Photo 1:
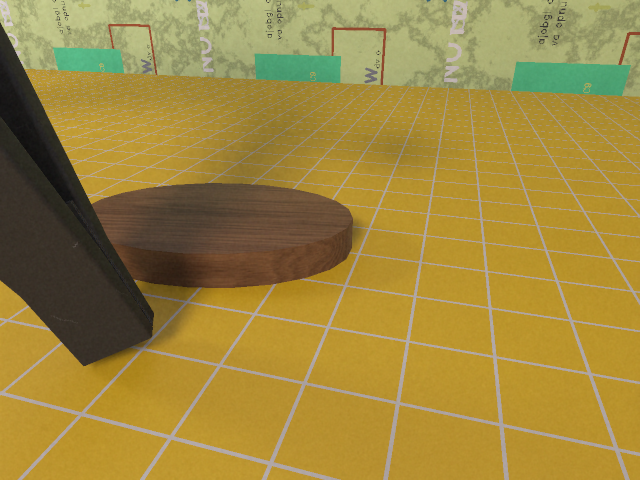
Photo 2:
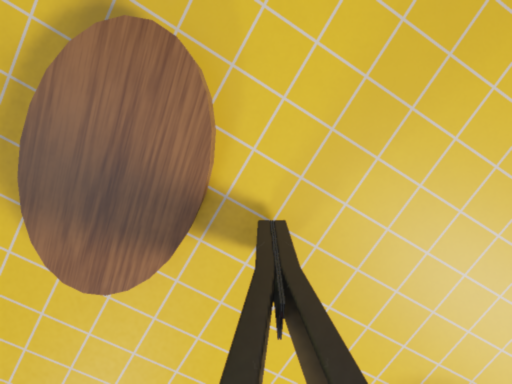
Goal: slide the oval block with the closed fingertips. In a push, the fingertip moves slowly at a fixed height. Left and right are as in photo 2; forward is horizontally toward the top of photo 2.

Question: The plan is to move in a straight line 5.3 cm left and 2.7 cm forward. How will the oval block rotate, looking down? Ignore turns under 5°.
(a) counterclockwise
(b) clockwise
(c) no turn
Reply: c

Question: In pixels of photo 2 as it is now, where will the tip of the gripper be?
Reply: [149, 181]
